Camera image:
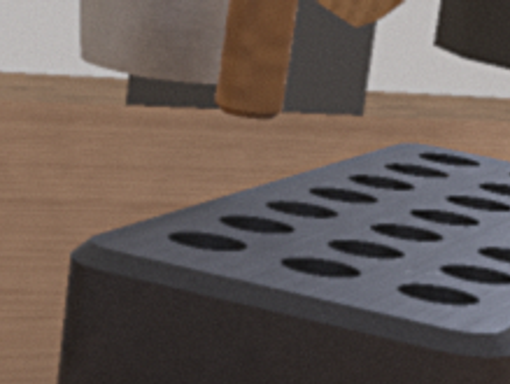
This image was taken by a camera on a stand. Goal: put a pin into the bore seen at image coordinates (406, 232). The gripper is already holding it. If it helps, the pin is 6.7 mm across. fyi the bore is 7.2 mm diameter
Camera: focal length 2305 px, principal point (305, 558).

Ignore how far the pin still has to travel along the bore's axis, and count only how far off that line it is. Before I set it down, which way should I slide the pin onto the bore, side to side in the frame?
Right

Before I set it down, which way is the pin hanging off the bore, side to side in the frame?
Left

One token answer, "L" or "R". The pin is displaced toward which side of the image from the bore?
L

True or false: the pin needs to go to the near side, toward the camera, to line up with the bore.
True

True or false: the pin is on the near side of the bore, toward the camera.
False
